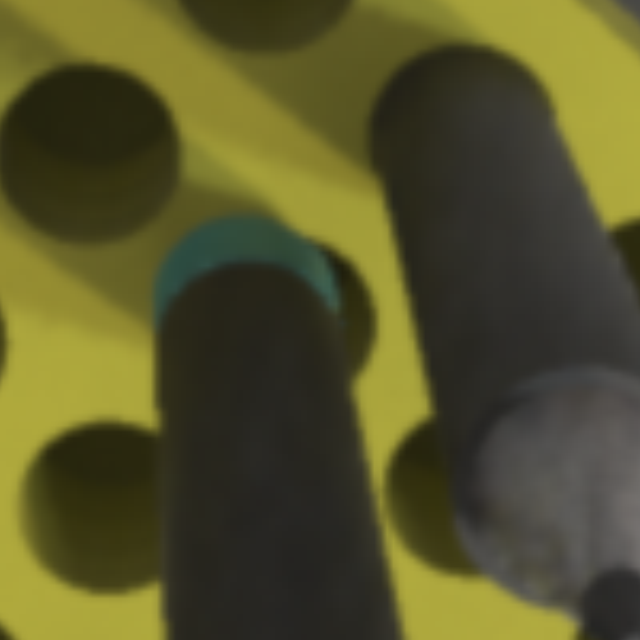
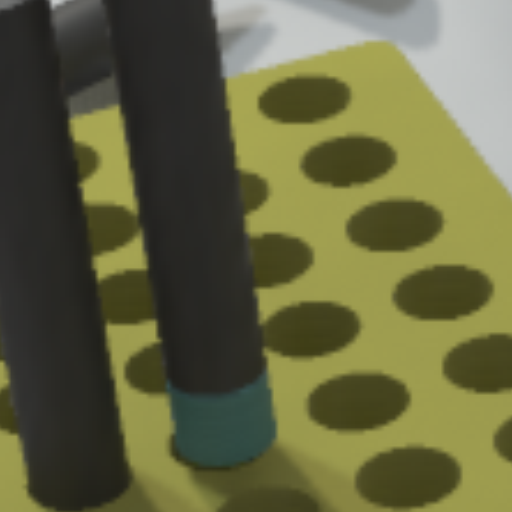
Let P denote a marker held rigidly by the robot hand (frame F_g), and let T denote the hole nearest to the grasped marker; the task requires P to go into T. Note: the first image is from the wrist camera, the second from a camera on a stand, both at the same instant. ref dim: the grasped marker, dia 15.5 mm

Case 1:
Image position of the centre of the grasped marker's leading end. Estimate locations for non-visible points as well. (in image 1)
(243, 298)

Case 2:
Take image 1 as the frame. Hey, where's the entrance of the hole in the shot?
(283, 324)

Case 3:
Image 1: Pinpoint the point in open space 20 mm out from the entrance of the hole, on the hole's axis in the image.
(291, 400)

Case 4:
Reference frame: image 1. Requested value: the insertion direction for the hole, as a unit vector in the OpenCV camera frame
[0.02, -0.21, 0.98]

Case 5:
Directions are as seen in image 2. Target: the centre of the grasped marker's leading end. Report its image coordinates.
(227, 441)

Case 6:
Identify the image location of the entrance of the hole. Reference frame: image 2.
(220, 440)

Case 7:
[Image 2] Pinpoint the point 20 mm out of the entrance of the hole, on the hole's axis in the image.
(203, 332)

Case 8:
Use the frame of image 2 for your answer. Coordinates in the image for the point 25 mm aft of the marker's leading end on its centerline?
(205, 303)

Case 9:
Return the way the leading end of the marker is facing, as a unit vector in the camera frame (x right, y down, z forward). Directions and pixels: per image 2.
[0.07, 0.78, 0.62]

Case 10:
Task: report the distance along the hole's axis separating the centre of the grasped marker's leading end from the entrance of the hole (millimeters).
3

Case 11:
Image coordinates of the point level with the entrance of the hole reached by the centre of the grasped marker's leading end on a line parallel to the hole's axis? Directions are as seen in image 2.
(229, 456)

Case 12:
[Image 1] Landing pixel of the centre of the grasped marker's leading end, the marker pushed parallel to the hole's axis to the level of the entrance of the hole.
(242, 288)

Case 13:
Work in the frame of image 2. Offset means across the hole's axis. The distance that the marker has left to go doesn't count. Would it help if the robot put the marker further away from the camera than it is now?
Yes

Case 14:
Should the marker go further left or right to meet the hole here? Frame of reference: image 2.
left

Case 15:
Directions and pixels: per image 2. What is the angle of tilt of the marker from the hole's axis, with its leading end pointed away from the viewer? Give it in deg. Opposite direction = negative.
-1

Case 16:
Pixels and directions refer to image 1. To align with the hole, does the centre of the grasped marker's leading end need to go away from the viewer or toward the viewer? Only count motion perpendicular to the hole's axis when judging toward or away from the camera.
away

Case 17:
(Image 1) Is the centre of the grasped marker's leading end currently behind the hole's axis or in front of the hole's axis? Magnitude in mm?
3 mm in front
